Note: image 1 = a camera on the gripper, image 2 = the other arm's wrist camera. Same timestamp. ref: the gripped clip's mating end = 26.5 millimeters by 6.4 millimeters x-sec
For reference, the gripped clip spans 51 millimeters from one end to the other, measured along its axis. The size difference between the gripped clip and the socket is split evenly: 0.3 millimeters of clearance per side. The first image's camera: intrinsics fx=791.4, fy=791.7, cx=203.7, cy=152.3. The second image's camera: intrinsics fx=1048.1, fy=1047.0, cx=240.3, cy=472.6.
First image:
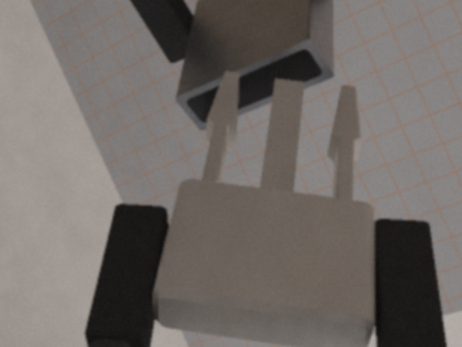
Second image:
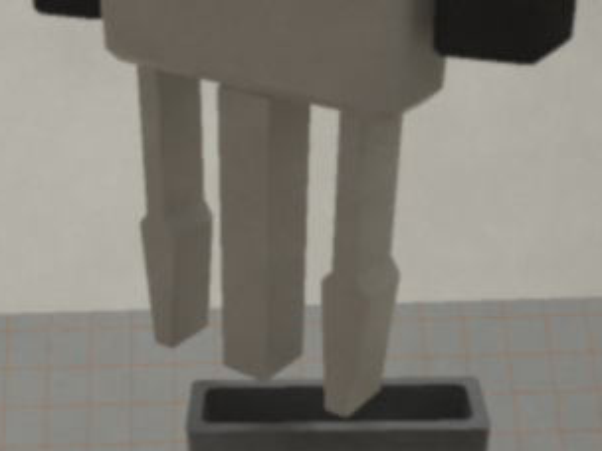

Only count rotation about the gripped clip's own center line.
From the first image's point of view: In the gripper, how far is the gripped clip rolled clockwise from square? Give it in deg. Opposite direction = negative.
3
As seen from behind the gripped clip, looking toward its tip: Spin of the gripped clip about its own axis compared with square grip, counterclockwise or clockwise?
clockwise
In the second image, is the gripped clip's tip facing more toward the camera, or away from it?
away
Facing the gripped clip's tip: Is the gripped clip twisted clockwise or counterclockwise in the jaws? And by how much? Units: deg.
counterclockwise, 3°
